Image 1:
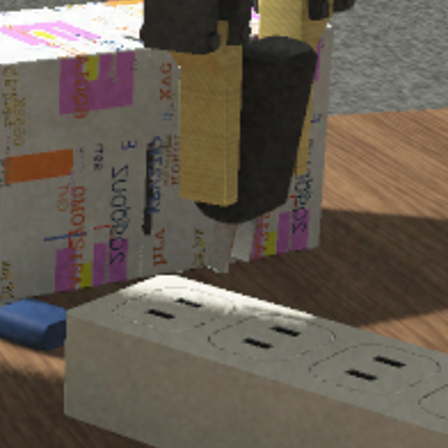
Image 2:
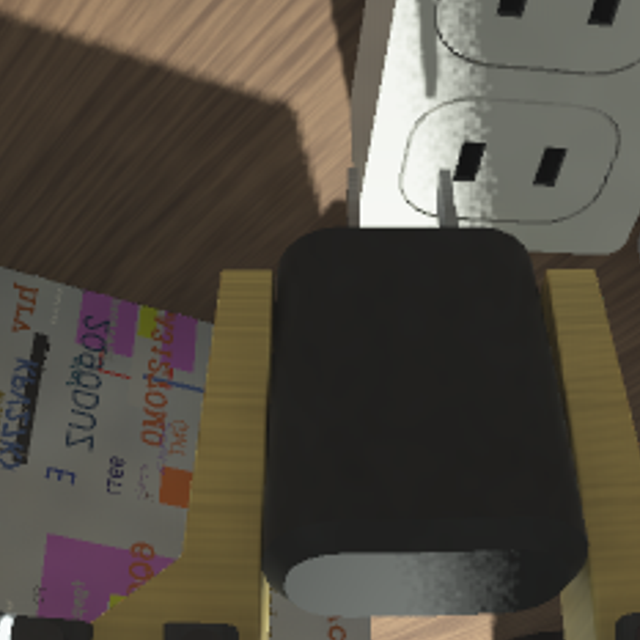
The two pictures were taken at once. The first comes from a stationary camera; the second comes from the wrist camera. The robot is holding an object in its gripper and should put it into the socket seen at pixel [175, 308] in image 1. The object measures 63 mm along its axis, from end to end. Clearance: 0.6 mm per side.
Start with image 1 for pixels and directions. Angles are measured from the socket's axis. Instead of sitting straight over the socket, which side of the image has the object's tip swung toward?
Left

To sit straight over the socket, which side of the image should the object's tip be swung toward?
Right

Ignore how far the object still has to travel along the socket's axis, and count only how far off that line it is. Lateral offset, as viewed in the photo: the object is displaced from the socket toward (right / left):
Right

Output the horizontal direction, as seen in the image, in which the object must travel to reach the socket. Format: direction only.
left

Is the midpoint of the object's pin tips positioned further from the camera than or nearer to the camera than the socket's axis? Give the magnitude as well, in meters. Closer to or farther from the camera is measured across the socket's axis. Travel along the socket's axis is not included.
Further, 0.0128 m

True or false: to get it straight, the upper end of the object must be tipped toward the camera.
False

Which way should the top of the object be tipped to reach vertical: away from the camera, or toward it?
away
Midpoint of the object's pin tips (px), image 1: (227, 264)
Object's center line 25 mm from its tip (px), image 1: (245, 181)
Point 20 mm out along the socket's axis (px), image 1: (178, 238)
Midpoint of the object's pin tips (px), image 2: (397, 184)
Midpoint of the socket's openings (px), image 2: (509, 164)
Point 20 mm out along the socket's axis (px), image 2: (529, 268)
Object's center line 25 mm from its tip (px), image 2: (407, 311)
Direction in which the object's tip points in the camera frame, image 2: [0.00, -0.62, 0.79]
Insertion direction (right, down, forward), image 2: [-0.02, -0.73, 0.68]
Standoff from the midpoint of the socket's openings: 0.0089 m
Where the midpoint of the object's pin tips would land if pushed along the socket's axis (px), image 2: (393, 139)
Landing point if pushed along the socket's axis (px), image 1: (226, 295)
